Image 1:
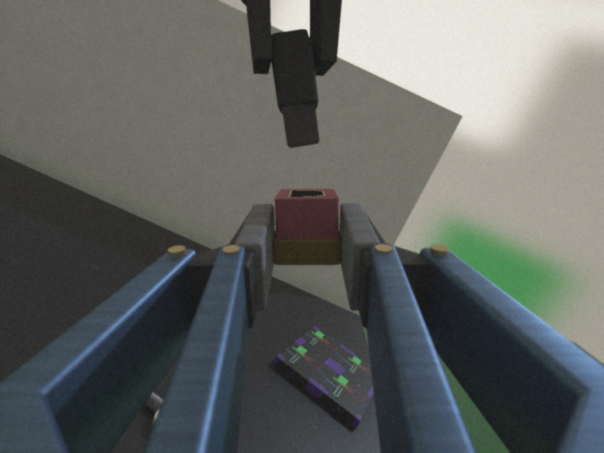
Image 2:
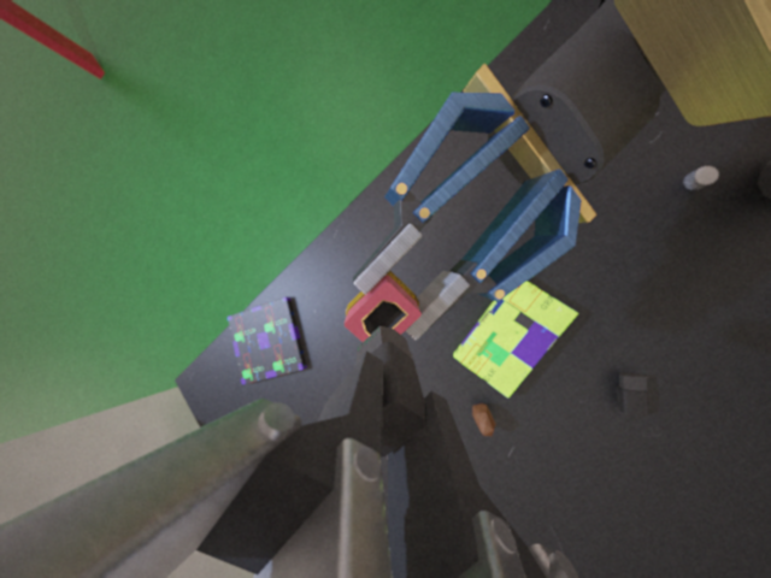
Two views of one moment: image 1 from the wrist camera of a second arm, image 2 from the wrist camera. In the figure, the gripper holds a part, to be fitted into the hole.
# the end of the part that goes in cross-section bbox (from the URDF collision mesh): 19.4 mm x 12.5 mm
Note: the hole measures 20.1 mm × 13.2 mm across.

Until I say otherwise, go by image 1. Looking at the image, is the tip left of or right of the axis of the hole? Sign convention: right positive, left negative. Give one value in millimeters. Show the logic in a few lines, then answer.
Tip at (303, 144), hole at (306, 193)
Gap along the axis ≈ 19.3 mm
Pushed straight in, it lands at (304, 192)
Its miss has a component of 2.8 px left
Scale that way ≈ 2.41 px/mm
Offset = 2.8 / 2.41 = 1.2 mm
Final answer: -1.2
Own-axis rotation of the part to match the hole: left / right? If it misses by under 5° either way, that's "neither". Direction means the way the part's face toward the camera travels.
neither
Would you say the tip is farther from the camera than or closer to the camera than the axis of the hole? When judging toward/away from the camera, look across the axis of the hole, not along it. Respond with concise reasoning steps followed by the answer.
Image 1: tip at (303, 144), hole at (306, 193)
Image 2: tip at (379, 345), hole at (382, 319)
Let g be the gap along the axis, d the offset away from image 1's camera, and s the offset to the right in image 1
s ≈ -1.2 mm
In image 1 it looks 19.6 mm out along the axis: 0.99 g + 0.13 d = 19.6
In image 2 it looks -1.5 mm across the axis (right is positive): -0.71 d - 0.71 s = -1.5
Solving: g = 19.4 mm, d = 3.3 mm
Final answer: farther
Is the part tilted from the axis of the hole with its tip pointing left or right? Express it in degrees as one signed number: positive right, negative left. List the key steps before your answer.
Tip at (303, 144)
30 mm back along its center line: (293, 66)
If it were straight, that would be at (303, 64)
The difference has a component of 10.0 px left
At about 2.58 px/mm, that's 10.0 / 2.58 = 3.9 mm
Its rear end leans asin(3.9 / 30) = 7° that way, so its tip points right
Final answer: 7
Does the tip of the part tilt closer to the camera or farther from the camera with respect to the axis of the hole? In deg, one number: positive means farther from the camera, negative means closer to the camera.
-3
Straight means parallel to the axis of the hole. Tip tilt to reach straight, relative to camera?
3° away from the camera.
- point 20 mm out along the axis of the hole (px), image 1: (306, 143)
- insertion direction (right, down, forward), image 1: [0.01, 0.97, 0.23]
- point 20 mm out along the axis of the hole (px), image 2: (382, 338)
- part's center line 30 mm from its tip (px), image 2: (384, 403)
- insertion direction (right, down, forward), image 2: [-0.02, -0.28, 0.96]
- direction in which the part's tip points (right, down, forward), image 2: [-0.08, -0.39, 0.92]
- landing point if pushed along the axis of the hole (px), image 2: (379, 325)
